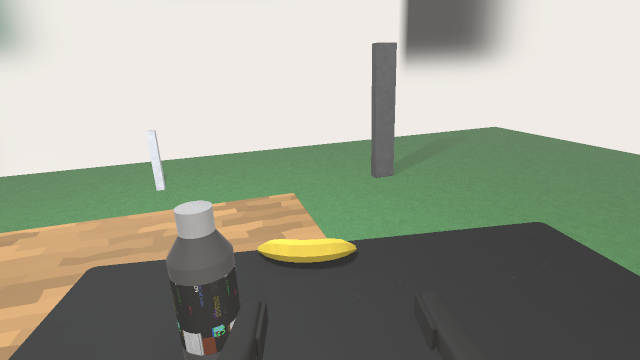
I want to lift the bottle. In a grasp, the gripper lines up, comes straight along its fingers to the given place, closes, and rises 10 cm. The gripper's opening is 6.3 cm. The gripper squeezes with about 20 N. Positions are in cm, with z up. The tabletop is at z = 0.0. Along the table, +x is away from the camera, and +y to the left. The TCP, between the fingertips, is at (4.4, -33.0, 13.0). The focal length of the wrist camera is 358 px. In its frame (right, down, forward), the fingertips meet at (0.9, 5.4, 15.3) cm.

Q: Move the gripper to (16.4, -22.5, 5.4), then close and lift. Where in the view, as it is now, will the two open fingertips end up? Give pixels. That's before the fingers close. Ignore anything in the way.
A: (167, 297) and (245, 293)

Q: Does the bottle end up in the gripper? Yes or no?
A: Yes

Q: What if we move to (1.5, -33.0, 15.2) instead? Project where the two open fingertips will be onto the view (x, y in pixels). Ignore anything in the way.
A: (249, 313) and (438, 303)

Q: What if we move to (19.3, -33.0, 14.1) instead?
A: (292, 180) and (369, 177)

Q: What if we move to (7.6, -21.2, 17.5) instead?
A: (23, 196) and (156, 190)

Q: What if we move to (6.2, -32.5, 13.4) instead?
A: (262, 279) and (395, 272)

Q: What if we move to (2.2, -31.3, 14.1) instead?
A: (210, 326) and (384, 316)

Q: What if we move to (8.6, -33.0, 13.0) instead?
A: (279, 259) and (395, 253)

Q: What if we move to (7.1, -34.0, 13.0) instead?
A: (296, 274) and (421, 267)

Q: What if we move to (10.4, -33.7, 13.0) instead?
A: (294, 243) and (400, 237)
